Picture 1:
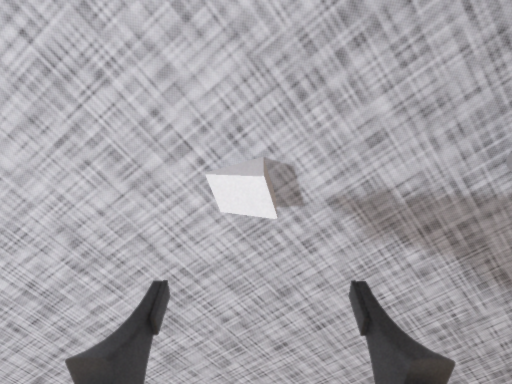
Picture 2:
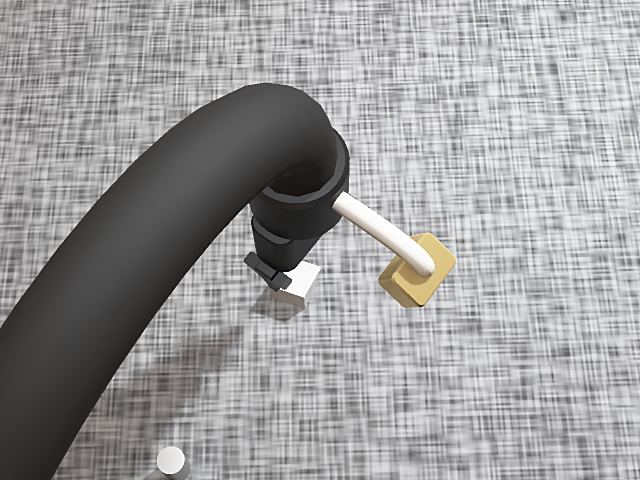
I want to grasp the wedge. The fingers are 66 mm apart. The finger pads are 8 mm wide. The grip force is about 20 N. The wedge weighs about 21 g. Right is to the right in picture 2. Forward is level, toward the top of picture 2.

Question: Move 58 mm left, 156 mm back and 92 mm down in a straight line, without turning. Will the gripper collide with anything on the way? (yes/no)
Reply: no
